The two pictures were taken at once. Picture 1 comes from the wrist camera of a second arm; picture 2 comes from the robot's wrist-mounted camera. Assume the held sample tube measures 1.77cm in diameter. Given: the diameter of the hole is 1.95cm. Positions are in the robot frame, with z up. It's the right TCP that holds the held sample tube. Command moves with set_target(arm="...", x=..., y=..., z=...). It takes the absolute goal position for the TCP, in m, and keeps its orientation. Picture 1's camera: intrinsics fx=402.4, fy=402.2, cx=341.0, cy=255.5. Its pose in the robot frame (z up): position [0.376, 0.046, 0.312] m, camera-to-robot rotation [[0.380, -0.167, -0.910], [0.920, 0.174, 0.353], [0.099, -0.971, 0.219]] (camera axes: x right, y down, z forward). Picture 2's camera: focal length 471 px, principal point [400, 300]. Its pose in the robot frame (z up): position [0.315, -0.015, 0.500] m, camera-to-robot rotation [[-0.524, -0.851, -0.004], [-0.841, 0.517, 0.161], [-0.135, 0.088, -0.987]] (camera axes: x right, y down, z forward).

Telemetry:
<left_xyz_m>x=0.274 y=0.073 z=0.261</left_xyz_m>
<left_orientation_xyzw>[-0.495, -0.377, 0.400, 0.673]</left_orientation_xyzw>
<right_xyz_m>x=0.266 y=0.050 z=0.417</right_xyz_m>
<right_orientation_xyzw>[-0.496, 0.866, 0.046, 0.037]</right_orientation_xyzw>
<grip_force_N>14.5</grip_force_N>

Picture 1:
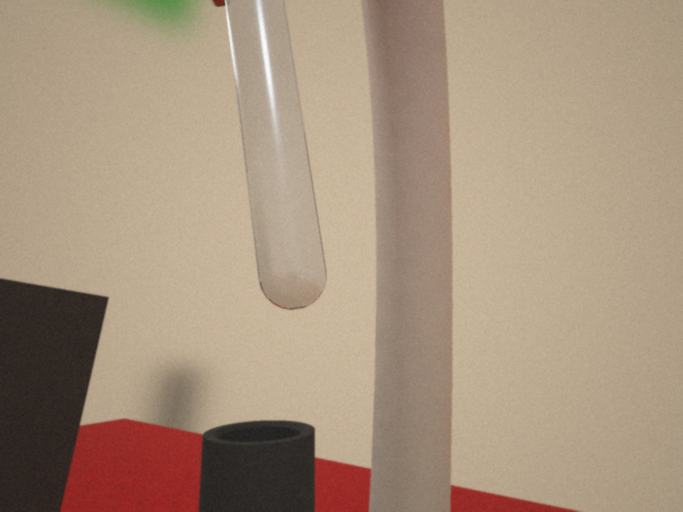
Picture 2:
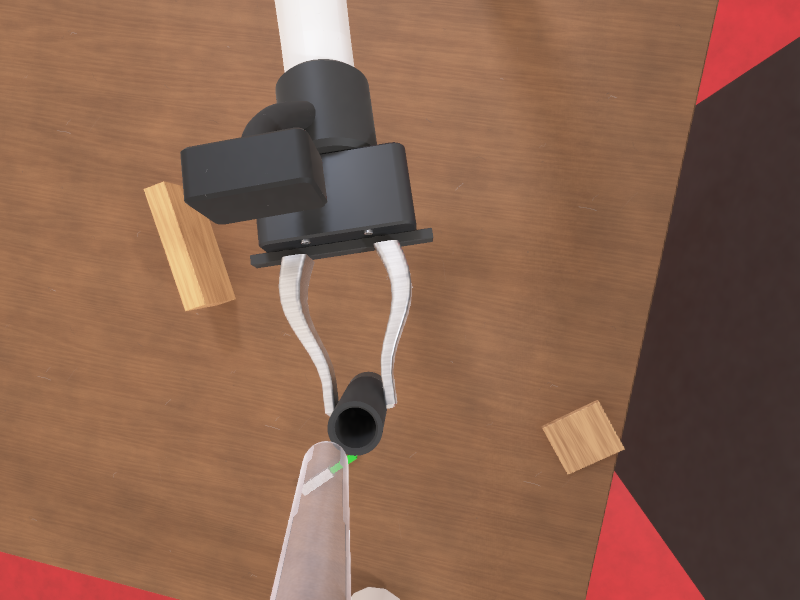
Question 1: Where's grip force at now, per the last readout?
14.5 N
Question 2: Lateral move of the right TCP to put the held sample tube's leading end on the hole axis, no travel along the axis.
set_target(arm="right", x=0.264, y=0.042, z=0.416)
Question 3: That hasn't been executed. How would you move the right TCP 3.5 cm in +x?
set_target(arm="right", x=0.301, y=0.050, z=0.417)
